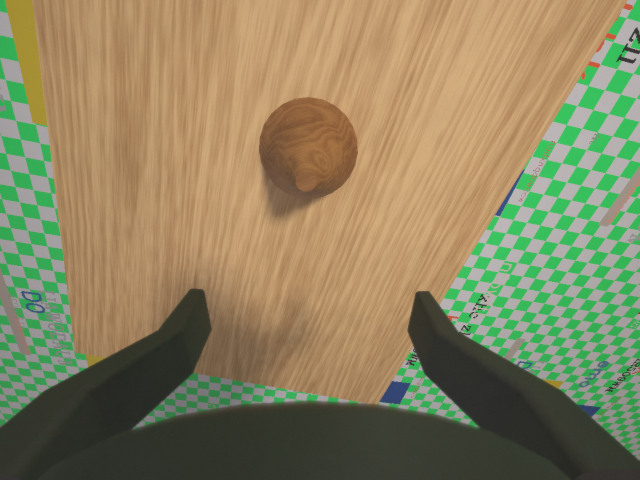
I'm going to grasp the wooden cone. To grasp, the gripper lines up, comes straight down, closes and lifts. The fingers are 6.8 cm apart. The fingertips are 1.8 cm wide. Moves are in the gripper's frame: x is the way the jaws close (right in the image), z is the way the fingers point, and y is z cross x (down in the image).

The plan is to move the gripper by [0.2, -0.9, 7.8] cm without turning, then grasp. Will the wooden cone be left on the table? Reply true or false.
true

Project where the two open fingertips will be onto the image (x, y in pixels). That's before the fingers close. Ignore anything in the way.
[255, 203] and [377, 205]

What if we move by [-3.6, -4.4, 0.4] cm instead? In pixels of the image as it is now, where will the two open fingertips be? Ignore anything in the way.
[55, 174] and [305, 180]

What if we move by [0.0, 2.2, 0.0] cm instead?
[217, 357] and [400, 358]

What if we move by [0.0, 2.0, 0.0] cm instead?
[216, 352] and [402, 353]

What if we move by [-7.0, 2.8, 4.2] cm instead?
[102, 295] and [240, 296]
